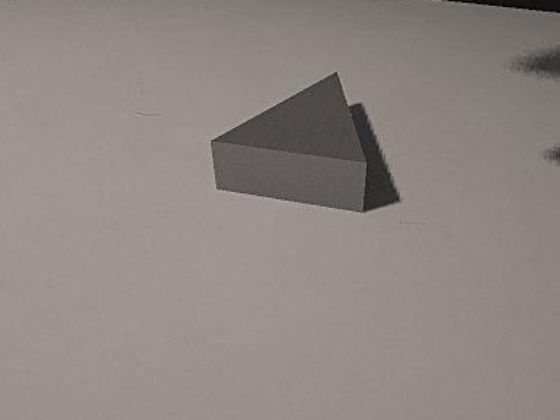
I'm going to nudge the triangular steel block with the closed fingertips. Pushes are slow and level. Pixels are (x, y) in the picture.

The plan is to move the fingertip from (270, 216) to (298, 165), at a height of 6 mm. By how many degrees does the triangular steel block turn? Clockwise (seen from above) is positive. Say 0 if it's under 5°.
0
